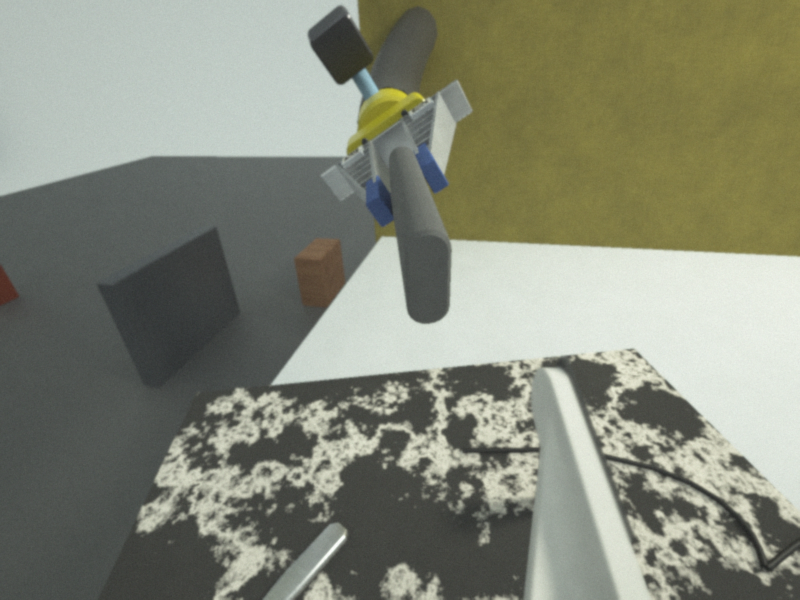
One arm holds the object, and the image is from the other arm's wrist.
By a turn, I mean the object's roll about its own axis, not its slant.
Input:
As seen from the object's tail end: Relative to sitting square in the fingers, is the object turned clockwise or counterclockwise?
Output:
Counterclockwise
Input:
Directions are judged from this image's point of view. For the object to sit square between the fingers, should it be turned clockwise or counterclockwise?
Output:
Counterclockwise
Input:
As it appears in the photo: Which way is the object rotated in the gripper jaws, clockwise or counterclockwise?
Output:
Clockwise
